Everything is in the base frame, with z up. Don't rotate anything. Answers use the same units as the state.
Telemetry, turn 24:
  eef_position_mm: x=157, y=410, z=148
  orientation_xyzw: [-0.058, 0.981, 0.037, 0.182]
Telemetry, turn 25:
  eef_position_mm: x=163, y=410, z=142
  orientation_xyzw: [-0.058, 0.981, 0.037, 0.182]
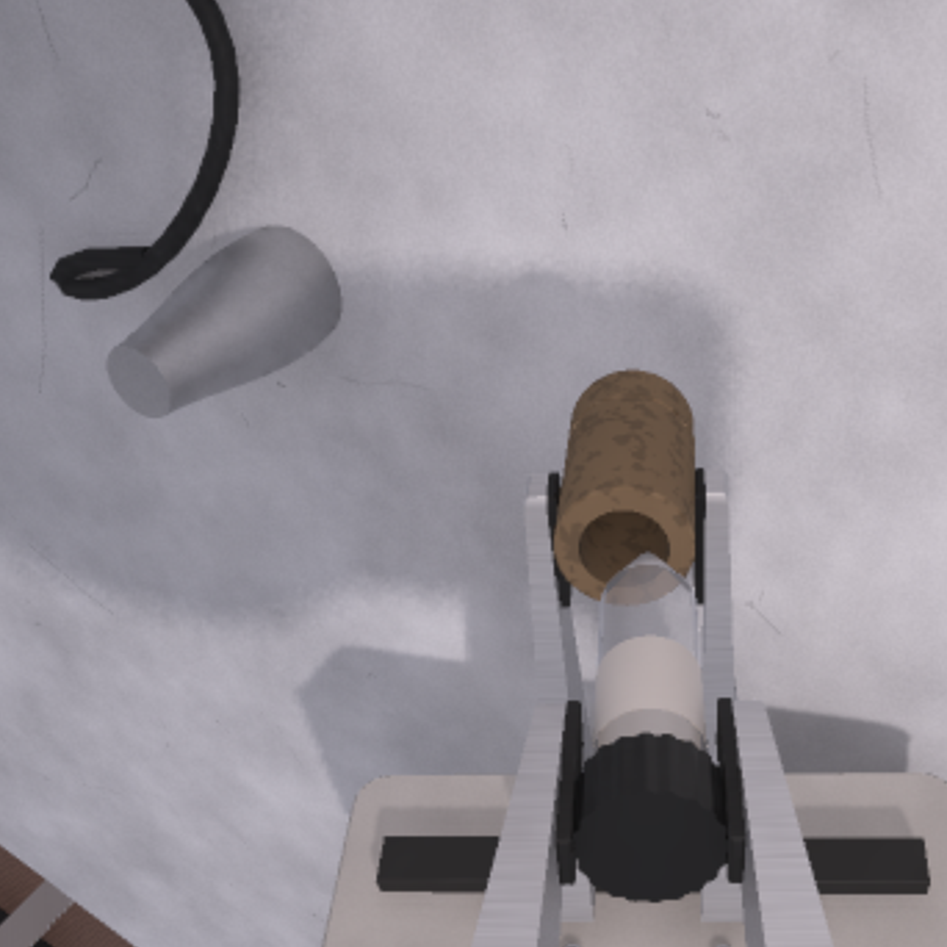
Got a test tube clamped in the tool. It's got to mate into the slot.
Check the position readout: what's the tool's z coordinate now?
142
